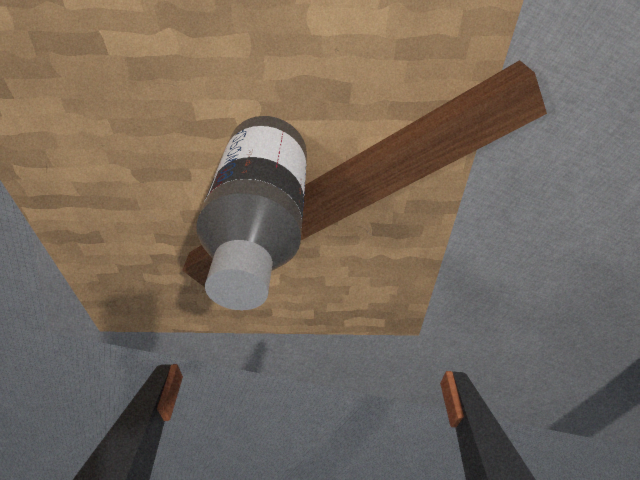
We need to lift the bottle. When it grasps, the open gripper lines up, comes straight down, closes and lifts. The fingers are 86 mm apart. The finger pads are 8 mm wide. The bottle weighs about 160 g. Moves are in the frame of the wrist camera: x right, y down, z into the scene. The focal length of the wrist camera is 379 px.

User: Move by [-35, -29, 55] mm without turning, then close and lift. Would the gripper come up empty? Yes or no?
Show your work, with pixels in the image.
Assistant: Open fingertips: [149, 269] and [331, 274]
Their height above the table: 111 mm
Way in: clear.
The fingers overlap it by 13 mm from their tips.
Width at the pads: 27 mm
Once gripped, the pads press on it head-on.
Weight: about 160 g
Center of mass: [258, 197], 1 mm horizontally from the middle of where it's gripped
The pads can hold that.
Answer: No

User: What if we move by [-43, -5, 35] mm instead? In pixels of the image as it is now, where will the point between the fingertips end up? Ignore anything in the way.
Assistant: [212, 331]

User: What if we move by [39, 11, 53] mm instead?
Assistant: [397, 357]

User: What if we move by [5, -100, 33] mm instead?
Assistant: [326, 104]

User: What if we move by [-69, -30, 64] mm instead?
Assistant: [176, 268]
